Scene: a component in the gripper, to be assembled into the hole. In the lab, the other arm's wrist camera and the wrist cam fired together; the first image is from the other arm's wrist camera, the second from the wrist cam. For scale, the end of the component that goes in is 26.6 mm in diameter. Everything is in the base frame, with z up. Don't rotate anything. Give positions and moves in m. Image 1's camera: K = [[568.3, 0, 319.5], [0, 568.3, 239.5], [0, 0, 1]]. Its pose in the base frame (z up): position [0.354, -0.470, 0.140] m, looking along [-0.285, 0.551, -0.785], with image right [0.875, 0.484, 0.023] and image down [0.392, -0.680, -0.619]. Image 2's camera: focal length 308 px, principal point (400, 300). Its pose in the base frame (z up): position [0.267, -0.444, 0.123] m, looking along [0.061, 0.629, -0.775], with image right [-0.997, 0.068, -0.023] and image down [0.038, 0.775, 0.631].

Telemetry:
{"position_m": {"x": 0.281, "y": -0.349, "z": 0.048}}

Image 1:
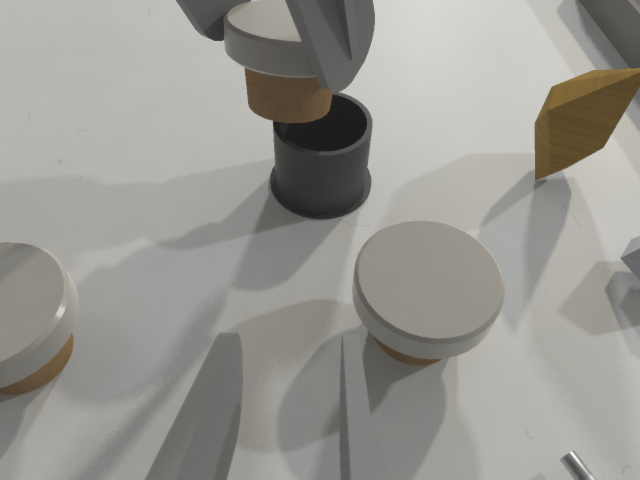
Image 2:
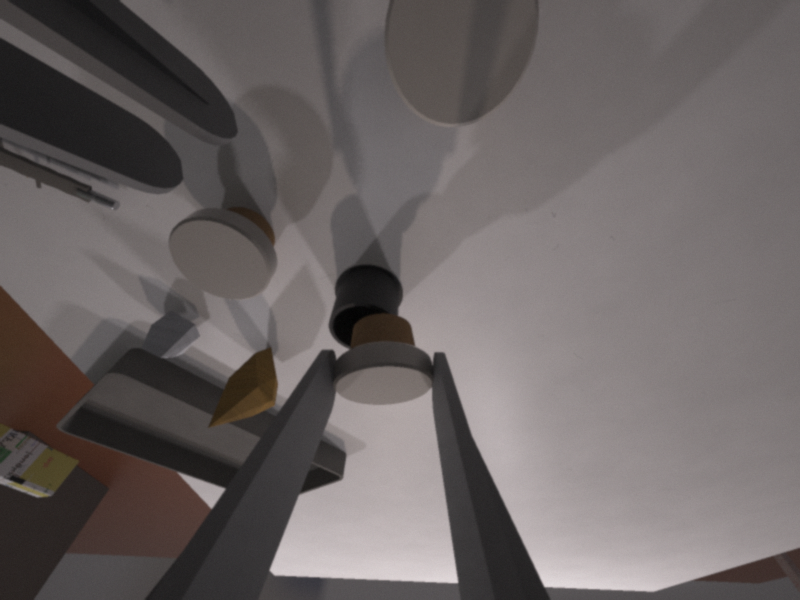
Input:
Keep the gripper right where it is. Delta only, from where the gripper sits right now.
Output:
{"x": 0.000, "y": 0.000, "z": 0.000}
